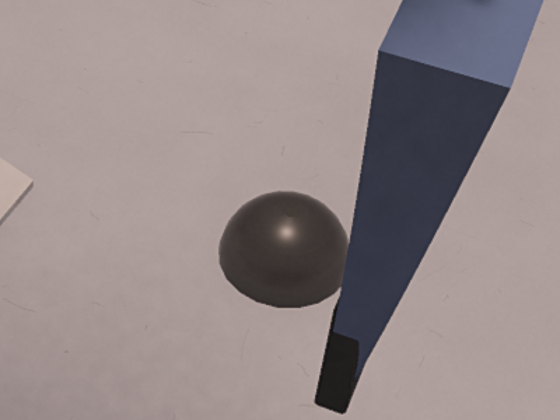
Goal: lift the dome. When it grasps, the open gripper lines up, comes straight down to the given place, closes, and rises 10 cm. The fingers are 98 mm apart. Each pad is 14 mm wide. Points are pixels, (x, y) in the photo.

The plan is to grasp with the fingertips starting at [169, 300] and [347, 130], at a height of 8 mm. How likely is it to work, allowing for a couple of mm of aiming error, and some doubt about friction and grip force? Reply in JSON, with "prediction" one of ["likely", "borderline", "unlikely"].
{"prediction": "borderline"}
